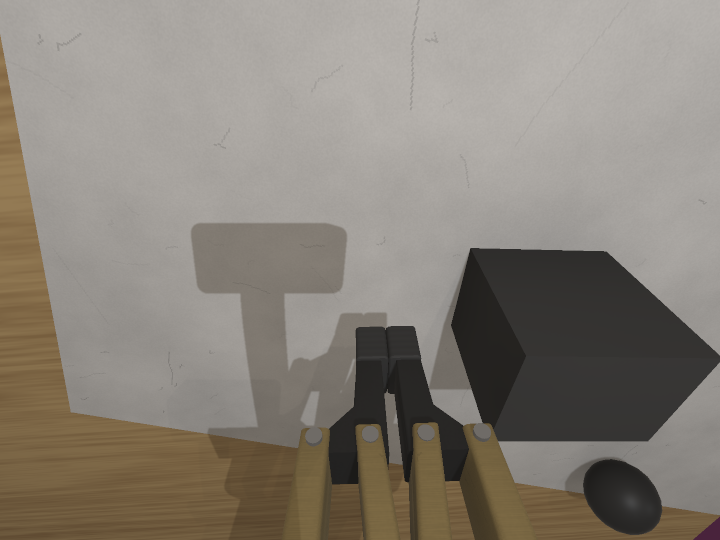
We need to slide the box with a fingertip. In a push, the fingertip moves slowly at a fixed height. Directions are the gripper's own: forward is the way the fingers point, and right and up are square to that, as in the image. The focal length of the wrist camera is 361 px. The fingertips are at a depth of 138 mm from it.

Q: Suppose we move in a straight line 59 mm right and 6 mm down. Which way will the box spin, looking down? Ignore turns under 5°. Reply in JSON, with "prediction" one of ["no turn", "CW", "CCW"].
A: {"prediction": "no turn"}

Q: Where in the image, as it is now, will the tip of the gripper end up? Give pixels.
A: (533, 351)
